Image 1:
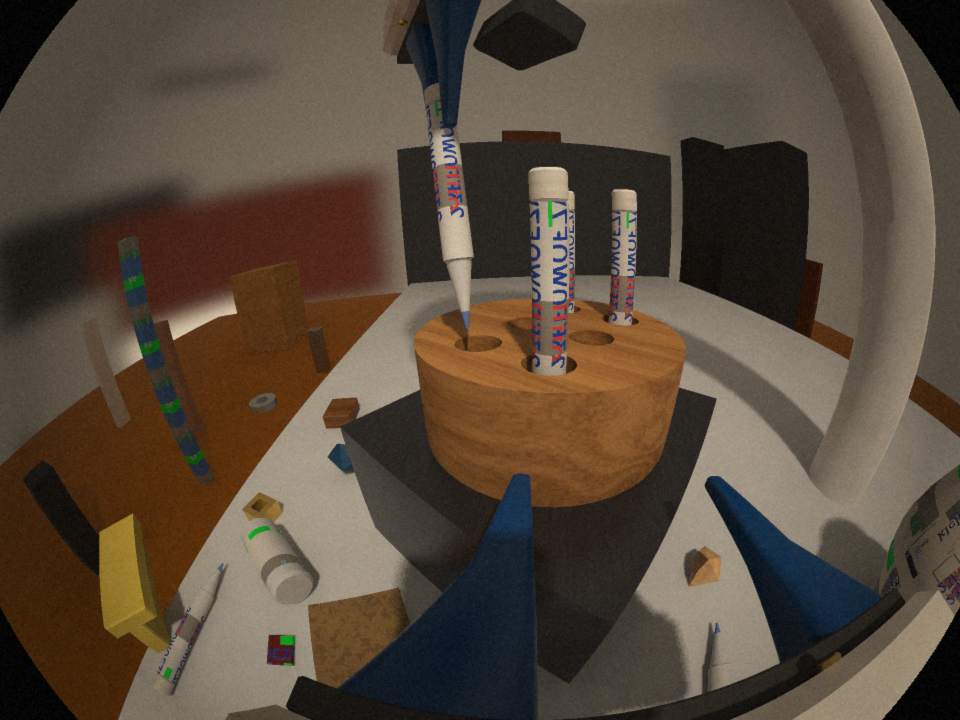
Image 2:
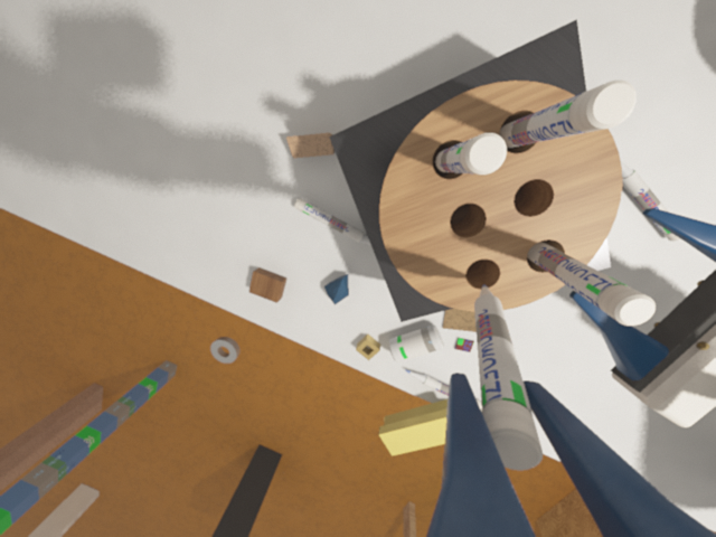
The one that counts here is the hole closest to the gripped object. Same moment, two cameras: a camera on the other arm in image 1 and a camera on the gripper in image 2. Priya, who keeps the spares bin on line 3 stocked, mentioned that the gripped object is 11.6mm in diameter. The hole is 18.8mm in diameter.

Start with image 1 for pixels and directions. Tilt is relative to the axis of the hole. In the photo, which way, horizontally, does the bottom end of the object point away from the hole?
Right
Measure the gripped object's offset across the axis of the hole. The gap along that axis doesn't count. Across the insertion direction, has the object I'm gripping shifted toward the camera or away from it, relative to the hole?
It has shifted toward the camera.
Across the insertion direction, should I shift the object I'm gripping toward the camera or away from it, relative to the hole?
I should shift it away from the camera.
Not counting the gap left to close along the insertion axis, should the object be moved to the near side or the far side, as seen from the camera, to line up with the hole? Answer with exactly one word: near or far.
far
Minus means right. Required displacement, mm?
-3.9 mm
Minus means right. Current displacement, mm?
3.9 mm
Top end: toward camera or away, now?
away
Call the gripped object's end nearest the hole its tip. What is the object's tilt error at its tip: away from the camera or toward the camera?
The tip is off by 11° toward the camera.
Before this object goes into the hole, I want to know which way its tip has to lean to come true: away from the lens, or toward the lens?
Away from the lens
